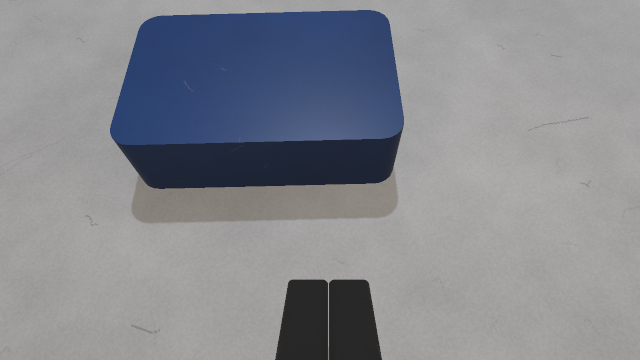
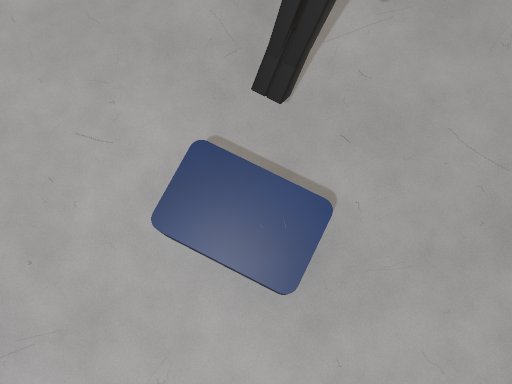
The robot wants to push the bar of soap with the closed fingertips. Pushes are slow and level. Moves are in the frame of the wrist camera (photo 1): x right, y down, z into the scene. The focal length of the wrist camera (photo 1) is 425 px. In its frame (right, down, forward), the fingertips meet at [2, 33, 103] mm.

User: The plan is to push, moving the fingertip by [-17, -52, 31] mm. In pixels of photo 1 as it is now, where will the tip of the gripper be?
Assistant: [271, 121]

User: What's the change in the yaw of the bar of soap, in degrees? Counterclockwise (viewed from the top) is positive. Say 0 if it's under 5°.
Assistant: 0
